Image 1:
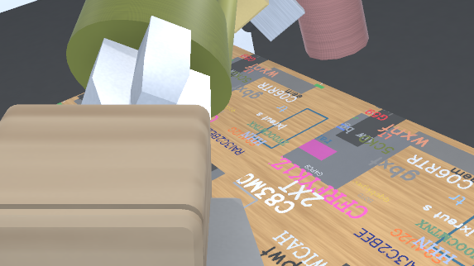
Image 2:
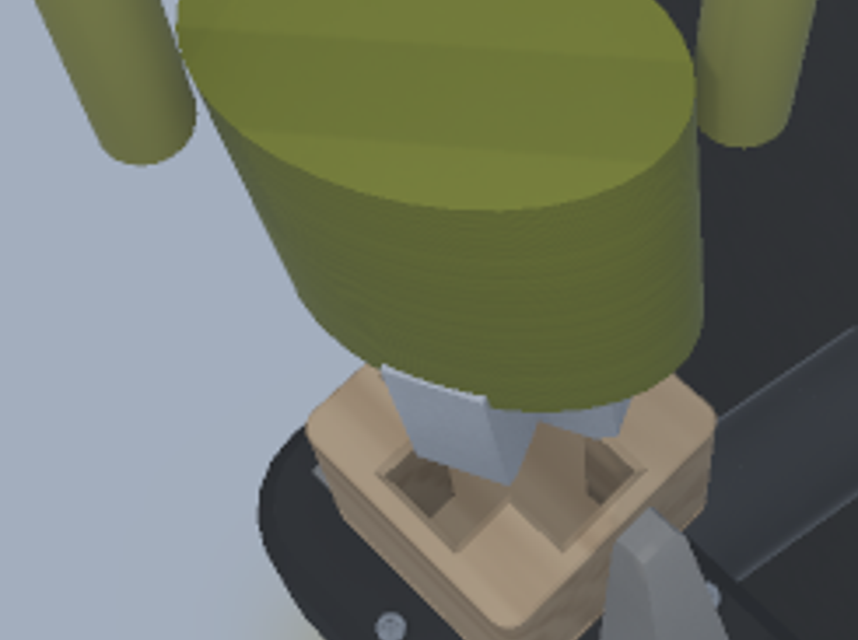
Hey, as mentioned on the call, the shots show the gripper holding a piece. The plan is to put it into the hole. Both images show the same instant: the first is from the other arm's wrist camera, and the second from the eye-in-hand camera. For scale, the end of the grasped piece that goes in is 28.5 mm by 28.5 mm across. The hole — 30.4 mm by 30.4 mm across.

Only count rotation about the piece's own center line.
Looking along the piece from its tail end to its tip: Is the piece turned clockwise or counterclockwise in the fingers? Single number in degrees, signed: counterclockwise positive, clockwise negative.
-23
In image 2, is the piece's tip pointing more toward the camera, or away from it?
away
